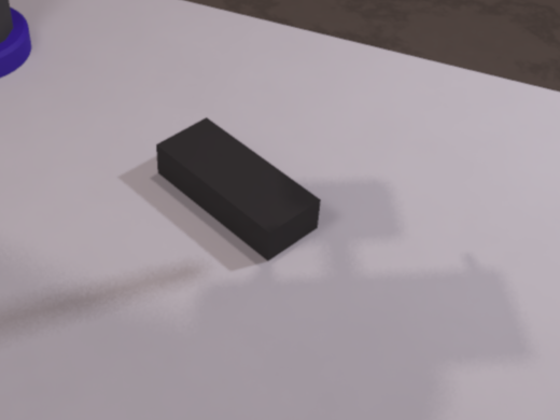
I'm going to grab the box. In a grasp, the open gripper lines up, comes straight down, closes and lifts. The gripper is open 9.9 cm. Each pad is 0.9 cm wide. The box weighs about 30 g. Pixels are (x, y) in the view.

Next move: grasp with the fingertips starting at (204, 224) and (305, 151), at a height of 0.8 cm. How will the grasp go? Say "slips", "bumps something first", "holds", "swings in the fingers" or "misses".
holds
